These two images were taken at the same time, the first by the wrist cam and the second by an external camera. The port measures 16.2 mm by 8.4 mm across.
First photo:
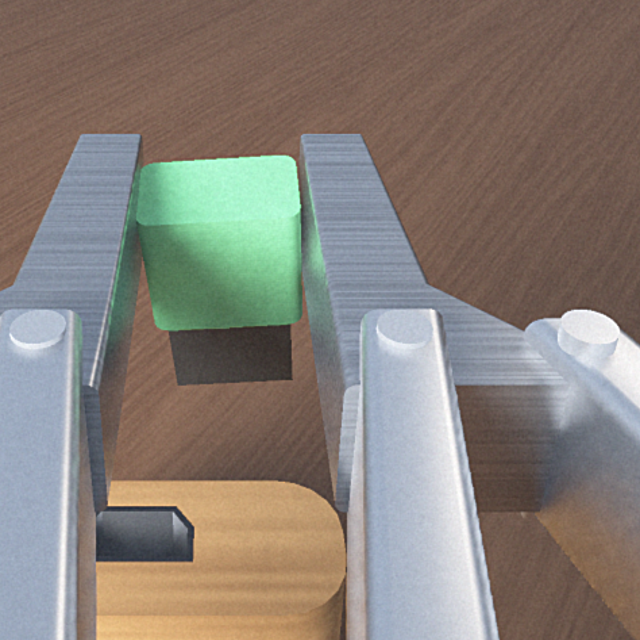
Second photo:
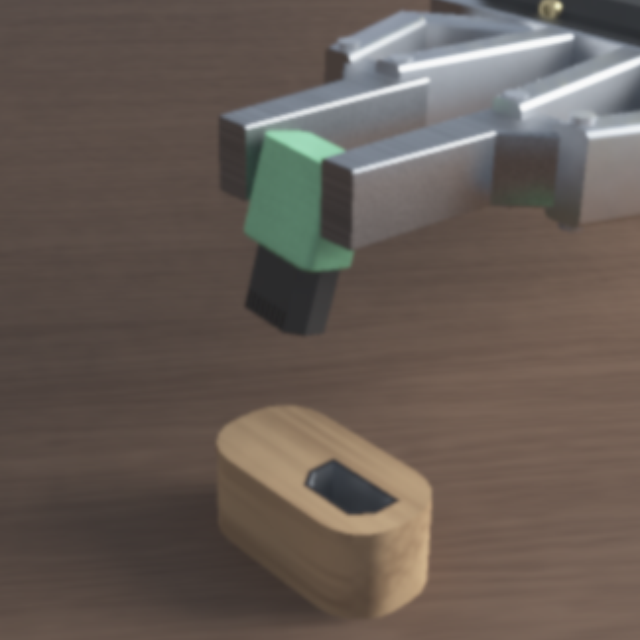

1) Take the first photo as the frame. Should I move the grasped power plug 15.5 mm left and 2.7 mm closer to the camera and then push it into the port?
Not yet. Tilt the grasped power plug's tail end 4.9° right and 12.4° farther from the camera, pivoting on its tip. Then make that move, and slide it straight in.

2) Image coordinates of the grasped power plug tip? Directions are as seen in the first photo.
[234, 360]

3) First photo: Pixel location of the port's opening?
[134, 533]

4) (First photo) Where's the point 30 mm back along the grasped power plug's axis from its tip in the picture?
[219, 204]

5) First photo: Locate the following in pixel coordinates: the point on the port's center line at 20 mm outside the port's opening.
[128, 436]

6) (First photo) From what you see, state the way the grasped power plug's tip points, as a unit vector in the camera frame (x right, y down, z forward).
[0.07, 0.75, 0.65]

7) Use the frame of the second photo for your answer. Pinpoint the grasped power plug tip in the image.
[279, 318]

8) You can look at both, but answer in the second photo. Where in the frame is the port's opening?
[346, 489]

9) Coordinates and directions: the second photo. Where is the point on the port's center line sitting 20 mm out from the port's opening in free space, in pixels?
[348, 397]

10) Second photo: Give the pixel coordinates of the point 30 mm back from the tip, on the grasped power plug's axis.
[316, 163]

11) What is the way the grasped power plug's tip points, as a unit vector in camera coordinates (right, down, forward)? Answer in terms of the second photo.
[-0.23, 0.92, 0.32]

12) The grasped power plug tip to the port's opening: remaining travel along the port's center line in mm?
31.1 mm

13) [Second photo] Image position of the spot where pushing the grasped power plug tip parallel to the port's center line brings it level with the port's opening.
[278, 461]

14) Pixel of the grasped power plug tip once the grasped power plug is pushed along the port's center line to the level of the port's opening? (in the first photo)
[233, 514]

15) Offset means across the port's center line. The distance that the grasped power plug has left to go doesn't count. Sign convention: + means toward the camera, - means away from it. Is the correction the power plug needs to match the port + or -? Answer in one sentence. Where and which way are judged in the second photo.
The correction is +.
